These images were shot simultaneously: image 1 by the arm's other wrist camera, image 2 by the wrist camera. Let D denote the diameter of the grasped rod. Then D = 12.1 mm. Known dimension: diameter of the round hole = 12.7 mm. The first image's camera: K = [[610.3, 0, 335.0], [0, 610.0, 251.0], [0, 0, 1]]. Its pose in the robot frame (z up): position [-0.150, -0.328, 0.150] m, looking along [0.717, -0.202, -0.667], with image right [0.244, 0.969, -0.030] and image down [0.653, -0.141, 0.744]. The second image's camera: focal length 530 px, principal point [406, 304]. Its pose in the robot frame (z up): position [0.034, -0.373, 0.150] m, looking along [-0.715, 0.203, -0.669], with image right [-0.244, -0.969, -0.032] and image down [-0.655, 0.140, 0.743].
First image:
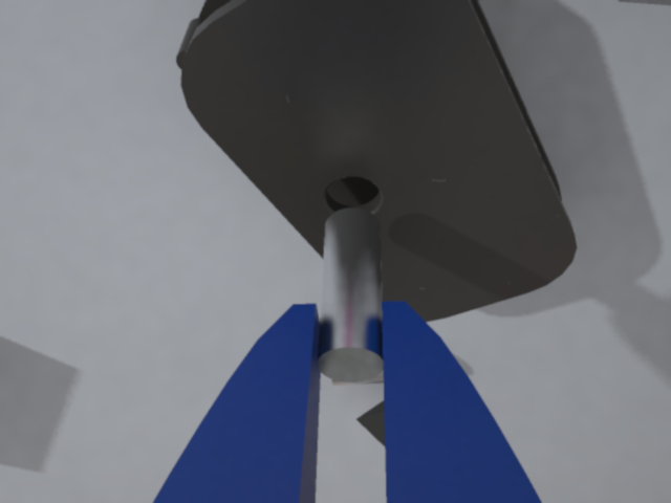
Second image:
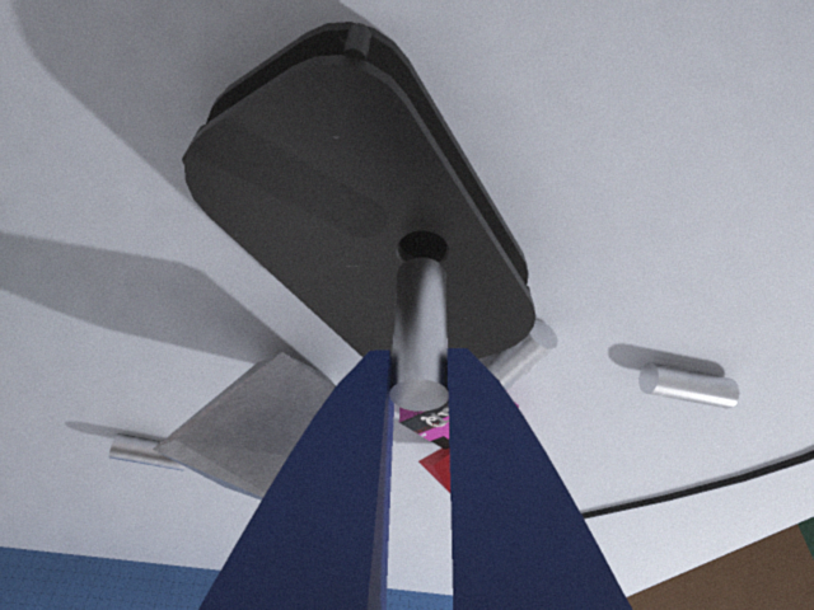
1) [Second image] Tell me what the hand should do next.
It's lined up and straight, so guide it straight in.
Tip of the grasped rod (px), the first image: [352, 227]
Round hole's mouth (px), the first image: [352, 199]
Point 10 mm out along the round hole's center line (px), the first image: [352, 230]
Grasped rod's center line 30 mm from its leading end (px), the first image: [350, 342]
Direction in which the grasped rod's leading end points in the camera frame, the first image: [0.03, -0.74, 0.67]
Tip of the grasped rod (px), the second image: [421, 275]
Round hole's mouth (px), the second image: [422, 250]
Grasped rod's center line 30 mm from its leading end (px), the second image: [419, 375]
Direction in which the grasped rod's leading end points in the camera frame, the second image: [0.03, -0.74, 0.67]
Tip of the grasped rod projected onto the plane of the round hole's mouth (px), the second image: [421, 250]
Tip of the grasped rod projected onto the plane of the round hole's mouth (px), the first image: [353, 199]
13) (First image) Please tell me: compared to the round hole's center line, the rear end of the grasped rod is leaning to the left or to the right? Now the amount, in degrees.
0.0°
